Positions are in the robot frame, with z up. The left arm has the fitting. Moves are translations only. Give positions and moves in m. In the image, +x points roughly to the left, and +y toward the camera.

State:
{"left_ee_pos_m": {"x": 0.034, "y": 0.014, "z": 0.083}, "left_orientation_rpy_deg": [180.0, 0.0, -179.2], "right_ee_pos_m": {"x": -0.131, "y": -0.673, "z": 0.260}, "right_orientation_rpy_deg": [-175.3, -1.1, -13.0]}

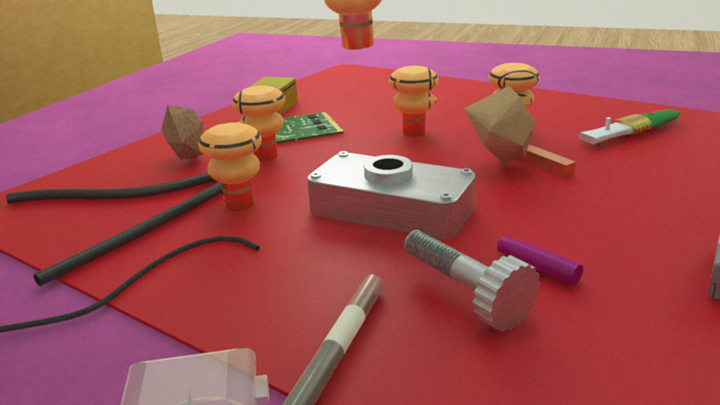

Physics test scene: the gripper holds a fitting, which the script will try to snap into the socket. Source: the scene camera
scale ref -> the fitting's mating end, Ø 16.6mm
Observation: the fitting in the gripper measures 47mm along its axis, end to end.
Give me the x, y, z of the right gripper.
{"x": -0.131, "y": -0.673, "z": 0.260}
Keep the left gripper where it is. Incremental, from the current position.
{"x": 0.000, "y": 0.000, "z": 0.000}
